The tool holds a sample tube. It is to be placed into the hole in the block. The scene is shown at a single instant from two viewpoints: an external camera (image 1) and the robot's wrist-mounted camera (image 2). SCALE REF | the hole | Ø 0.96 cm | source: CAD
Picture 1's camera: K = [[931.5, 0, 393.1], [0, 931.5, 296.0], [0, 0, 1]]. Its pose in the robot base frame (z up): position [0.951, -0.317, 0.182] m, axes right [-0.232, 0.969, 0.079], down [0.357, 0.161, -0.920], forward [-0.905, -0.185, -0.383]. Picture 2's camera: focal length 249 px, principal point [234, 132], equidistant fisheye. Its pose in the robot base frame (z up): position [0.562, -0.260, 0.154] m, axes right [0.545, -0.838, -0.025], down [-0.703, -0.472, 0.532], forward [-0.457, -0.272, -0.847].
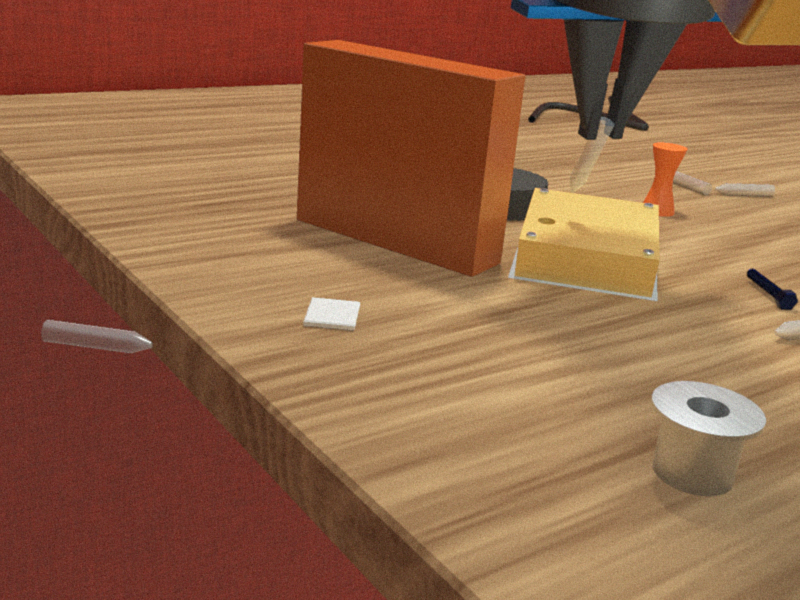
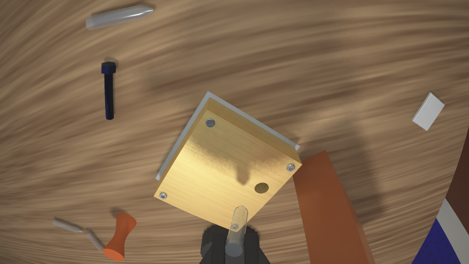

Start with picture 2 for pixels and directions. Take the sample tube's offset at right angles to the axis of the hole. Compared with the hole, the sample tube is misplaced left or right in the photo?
Left

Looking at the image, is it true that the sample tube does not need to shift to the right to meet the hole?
No
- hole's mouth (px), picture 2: [261, 188]
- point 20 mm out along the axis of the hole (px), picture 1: [551, 185]
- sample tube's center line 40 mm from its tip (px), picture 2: [234, 245]
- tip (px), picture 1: [571, 191]
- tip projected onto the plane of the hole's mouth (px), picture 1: [567, 217]

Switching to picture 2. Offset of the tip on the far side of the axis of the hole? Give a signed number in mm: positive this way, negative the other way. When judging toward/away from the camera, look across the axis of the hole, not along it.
0.0
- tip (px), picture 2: [242, 206]
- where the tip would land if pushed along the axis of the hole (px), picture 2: [241, 190]
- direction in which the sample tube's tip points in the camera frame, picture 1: [-0.28, 0.73, 0.62]
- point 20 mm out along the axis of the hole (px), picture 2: [265, 209]

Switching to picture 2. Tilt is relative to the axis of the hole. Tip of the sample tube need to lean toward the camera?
Yes

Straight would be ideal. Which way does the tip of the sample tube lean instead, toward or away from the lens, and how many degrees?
Away from the lens, 17°
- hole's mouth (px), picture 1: [546, 220]

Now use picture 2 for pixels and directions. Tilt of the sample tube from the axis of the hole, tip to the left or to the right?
right

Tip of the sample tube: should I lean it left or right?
Left.
